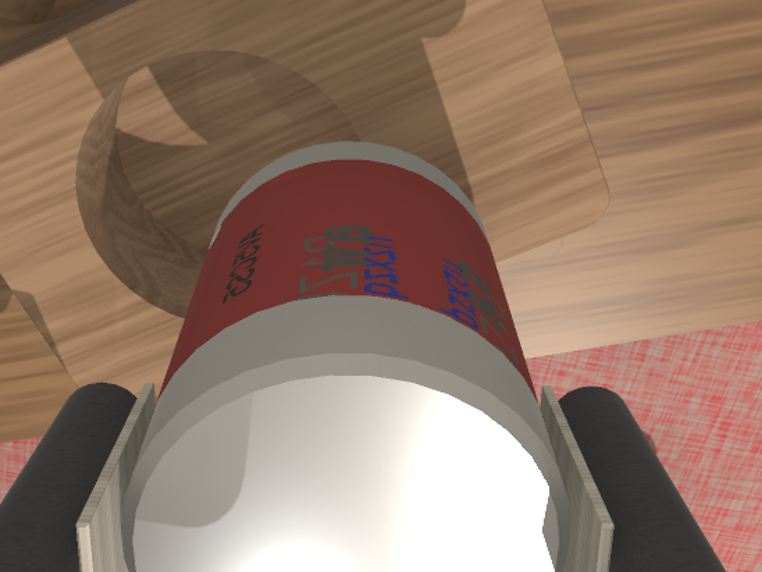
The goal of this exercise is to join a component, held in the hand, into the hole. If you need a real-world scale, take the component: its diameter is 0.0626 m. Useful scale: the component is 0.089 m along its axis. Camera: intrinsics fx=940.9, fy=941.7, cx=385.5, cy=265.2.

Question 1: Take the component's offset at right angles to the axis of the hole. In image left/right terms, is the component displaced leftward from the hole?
No
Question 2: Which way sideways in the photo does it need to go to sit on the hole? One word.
left
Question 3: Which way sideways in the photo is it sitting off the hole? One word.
right
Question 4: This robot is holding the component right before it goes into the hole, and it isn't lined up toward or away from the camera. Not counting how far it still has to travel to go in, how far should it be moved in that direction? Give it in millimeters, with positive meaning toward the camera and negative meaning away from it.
+9.8 mm
